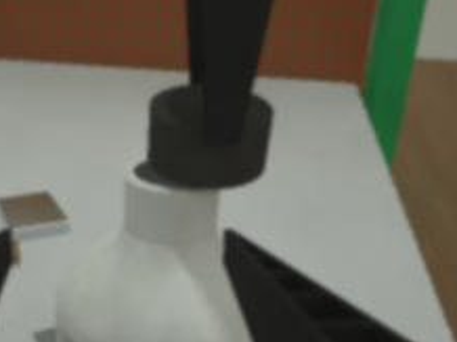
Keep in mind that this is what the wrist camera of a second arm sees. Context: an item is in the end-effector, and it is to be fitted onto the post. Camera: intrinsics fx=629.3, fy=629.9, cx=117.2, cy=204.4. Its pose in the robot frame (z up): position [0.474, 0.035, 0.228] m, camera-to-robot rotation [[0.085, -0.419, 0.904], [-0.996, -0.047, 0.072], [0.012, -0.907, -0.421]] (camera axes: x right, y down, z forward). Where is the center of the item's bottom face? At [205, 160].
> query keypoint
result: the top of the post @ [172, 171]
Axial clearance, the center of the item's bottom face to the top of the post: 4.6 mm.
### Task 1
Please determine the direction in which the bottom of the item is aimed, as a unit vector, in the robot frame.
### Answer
[0.12, 0.01, -0.99]
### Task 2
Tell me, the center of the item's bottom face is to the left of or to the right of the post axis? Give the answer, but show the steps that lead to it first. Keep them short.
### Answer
Bottom at [205, 160], post at [172, 171]
Gap along the axis ≈ 4.6 mm
Pushed straight on, it lands at [204, 173]
Its miss has a component of 32.2 px to the right
Scale that way ≈ 3.04 px/mm
Offset = 32.2 / 3.04 = 10.6 mm
=> Right
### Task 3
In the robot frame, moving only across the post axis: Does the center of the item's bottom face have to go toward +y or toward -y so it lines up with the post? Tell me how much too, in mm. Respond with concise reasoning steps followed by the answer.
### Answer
Move to the right ≈ -10.6 mm, along [-0.04, -1.00, 0.00]
Move away from the viewer ≈ 0.0 mm, along [1.00, -0.04, 0.00]
y: -10.6 × -1.0 + 0.0 × -0.04 = 10.6 mm
=> +y, 10.6 mm
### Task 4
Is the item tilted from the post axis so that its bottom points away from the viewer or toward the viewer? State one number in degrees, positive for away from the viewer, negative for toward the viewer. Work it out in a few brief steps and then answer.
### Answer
If it were straight, the item would be seen about 69° from end-on
It's seen about 63° from end-on
Its top leans 69 - 63 = 6° toward the viewer, so its bottom points away from the viewer
=> 6
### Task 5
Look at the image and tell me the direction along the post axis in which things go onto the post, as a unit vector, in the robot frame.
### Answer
[0.00, 0.00, -1.00]
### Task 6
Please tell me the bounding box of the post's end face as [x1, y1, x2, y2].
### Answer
[126, 155, 219, 190]
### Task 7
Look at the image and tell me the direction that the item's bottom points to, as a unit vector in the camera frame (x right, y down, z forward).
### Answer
[-0.02, 0.85, 0.53]
